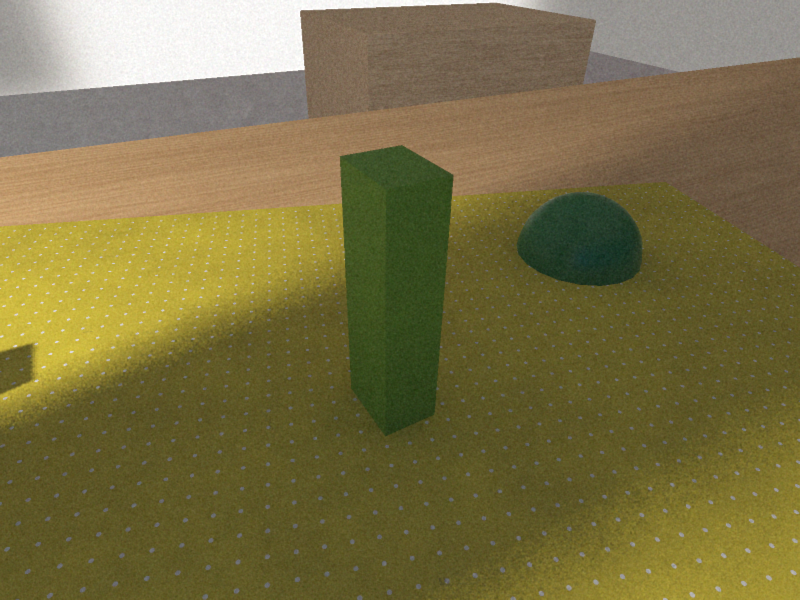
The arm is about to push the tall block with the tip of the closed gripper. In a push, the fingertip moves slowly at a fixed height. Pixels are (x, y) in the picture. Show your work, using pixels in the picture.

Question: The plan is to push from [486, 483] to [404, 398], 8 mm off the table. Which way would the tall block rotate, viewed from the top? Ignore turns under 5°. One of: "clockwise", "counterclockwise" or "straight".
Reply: Center of mass: [393, 301]
The line of the push goes through the center of mass.
That leaves almost no lever to turn it.
Answer: straight
